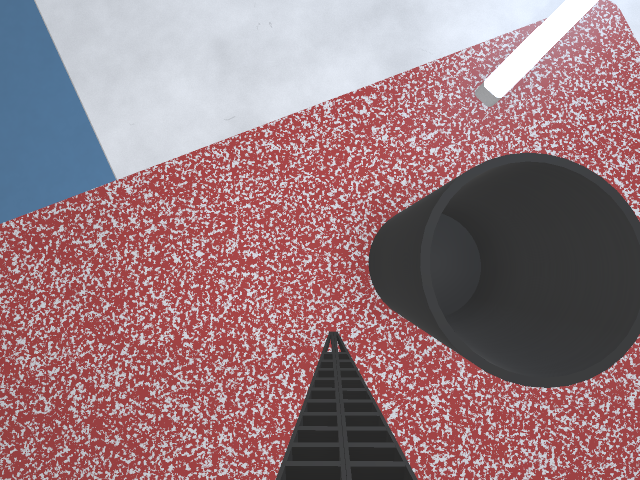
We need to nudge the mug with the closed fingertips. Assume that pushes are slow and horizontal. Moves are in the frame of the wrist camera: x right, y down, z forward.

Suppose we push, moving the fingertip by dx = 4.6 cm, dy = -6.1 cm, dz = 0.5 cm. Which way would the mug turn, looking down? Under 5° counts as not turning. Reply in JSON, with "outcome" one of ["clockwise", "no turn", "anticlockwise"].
{"outcome": "clockwise"}
